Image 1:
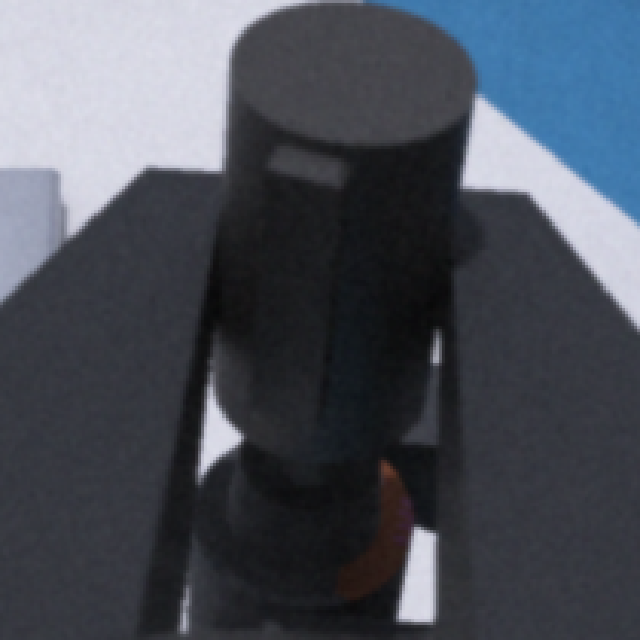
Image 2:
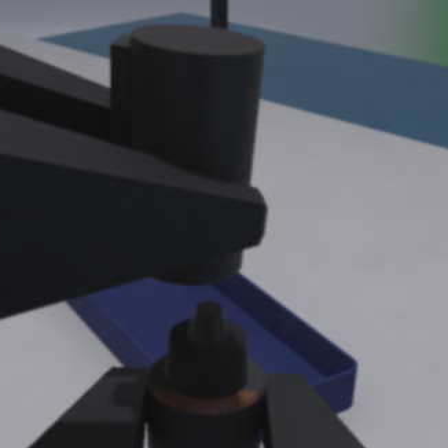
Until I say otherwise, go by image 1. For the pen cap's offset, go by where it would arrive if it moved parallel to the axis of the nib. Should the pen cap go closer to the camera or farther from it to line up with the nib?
Farther
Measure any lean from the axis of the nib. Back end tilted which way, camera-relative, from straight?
Away from the camera.
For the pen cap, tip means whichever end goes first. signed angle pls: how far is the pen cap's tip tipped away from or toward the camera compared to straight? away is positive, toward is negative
-2°
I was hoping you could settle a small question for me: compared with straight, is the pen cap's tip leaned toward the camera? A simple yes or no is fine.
Yes
